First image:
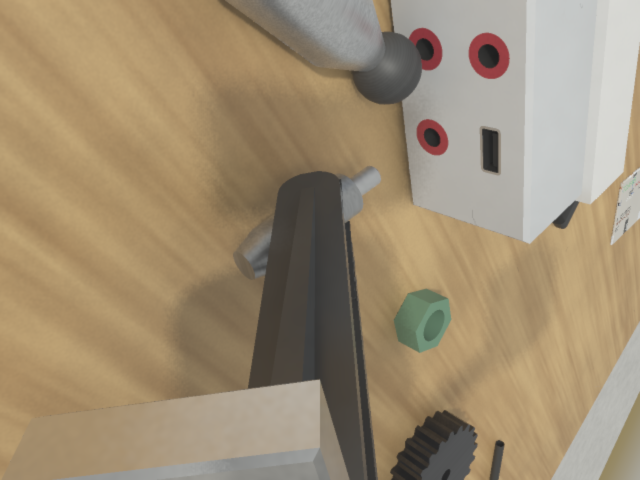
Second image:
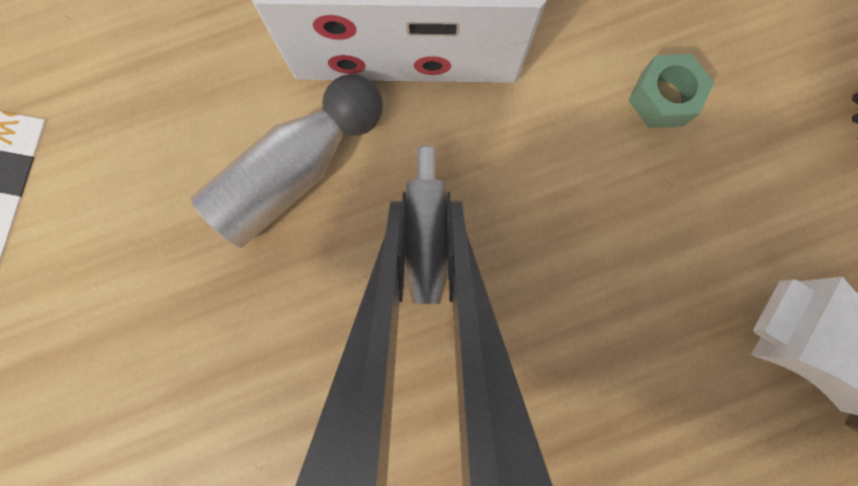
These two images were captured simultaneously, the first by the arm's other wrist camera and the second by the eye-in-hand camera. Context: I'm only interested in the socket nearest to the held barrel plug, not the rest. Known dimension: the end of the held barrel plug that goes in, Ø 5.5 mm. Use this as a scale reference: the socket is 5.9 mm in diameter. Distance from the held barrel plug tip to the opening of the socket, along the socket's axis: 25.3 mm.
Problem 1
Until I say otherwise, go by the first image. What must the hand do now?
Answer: Shift the held barrel plug 0.6 mm toward the bottom of the picture and 1.4 mm away from the viewer. Then push it straight in.
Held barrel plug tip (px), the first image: (374, 173)
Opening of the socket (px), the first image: (432, 137)
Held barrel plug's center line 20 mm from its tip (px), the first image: (320, 211)
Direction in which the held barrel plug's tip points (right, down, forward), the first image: [0.70, -0.52, 0.49]
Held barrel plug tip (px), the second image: (426, 147)
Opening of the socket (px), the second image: (432, 65)
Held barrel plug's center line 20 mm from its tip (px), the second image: (426, 215)
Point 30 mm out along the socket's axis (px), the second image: (430, 164)
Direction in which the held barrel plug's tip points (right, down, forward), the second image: [0.00, -0.99, 0.15]
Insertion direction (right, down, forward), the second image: [0.02, -0.99, 0.15]
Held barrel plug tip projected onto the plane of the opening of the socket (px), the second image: (427, 64)
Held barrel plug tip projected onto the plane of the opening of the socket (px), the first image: (433, 133)

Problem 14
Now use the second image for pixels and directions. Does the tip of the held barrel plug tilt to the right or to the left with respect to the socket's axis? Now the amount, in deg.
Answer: 1° left
